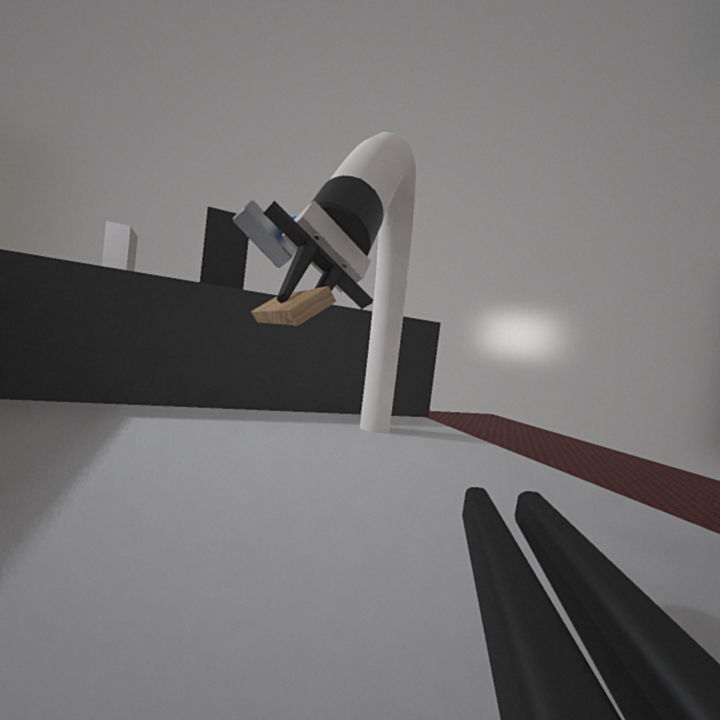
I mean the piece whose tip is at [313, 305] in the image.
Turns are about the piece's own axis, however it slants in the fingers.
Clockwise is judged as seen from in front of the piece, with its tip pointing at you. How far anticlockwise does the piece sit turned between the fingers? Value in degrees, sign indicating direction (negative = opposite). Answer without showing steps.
-20
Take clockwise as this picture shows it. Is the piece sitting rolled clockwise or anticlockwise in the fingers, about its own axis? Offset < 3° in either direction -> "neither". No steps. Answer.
Clockwise
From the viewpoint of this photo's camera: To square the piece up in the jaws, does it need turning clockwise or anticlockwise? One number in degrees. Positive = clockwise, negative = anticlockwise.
-20
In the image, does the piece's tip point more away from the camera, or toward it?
Toward
